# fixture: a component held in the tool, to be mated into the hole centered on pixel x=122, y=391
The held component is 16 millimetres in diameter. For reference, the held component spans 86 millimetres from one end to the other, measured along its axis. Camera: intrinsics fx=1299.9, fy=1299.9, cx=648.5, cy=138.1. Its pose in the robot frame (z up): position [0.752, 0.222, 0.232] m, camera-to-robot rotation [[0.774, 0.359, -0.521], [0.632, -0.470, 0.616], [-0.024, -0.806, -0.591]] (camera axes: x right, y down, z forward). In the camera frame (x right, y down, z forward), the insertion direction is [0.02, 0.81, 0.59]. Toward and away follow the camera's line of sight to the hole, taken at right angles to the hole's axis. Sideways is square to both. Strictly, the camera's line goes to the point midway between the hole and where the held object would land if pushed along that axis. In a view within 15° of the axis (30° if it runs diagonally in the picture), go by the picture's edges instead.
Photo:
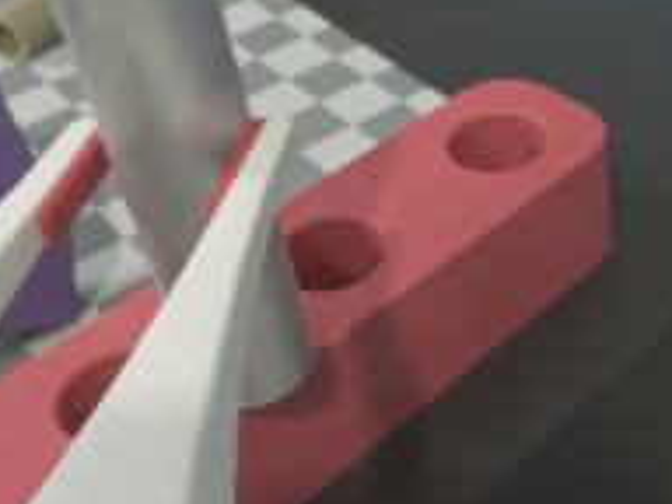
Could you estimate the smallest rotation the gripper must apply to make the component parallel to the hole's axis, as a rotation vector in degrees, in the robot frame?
[-2, -2, 0]
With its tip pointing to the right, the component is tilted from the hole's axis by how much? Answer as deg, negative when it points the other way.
+1
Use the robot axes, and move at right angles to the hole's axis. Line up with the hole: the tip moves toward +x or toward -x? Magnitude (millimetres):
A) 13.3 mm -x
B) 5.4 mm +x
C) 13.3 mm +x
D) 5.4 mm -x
A
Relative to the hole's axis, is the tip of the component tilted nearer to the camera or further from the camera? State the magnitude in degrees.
3 deg further
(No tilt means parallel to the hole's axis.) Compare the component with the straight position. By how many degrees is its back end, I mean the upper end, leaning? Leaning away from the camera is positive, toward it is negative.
-3°
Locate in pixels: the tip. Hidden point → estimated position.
[255, 368]
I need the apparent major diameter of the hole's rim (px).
137
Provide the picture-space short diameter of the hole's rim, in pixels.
84
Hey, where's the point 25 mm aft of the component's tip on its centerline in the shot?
[212, 232]
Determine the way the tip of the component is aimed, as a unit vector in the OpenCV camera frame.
[0.02, 0.77, 0.64]
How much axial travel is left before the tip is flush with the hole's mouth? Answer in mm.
2.6 mm
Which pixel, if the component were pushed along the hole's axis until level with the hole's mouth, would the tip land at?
[259, 382]
